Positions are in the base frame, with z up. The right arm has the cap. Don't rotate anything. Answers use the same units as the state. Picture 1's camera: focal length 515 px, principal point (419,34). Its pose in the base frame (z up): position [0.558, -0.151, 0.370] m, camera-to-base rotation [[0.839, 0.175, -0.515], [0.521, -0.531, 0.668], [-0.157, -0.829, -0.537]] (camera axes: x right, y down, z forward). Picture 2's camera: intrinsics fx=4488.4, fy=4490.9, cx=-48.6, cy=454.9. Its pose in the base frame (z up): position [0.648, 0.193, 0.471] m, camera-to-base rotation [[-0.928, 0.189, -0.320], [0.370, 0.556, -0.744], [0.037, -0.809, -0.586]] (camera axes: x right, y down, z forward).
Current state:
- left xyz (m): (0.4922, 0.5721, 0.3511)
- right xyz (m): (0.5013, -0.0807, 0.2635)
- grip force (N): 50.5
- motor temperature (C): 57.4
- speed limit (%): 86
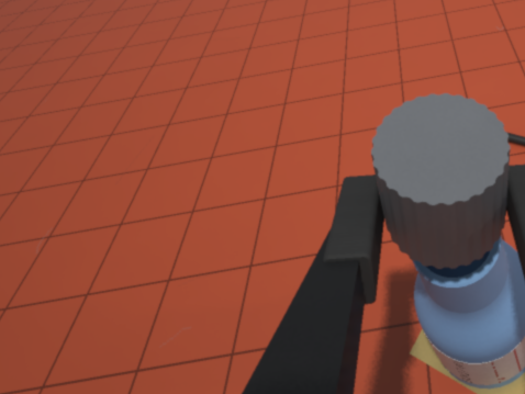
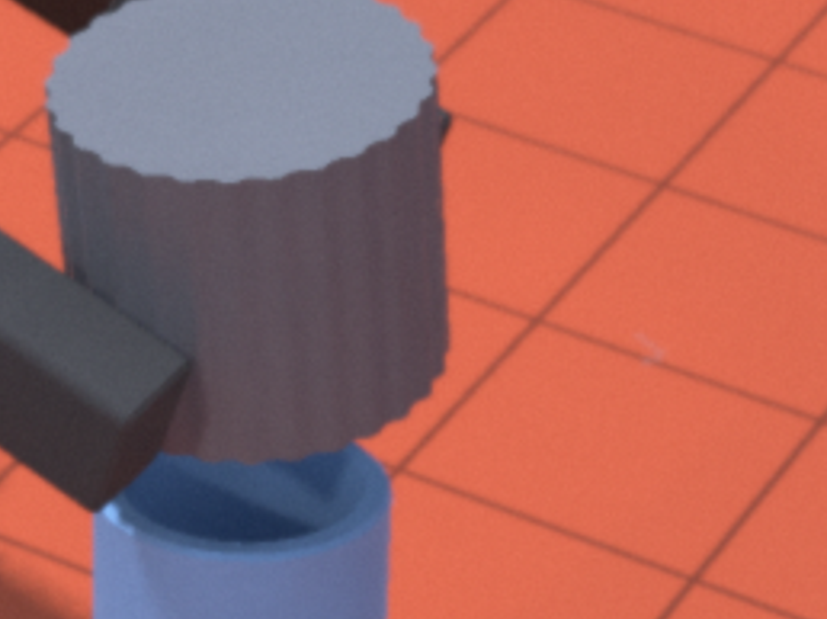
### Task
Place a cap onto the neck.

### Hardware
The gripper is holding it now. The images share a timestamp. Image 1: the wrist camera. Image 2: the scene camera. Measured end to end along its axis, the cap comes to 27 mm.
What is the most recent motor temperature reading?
57.4 C

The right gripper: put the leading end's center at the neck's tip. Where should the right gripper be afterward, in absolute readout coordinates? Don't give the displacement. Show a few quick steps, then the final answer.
Now at (0.5013, -0.0807, 0.2635)
Move by (0.0008, 0.0004, -0.0129)
x: 0.5013 + 0.0008 = 0.5021
y: -0.0807 + 0.0004 = -0.0803
z: 0.2635 - 0.0129 = 0.2506
Answer: (0.5021, -0.0803, 0.2506)
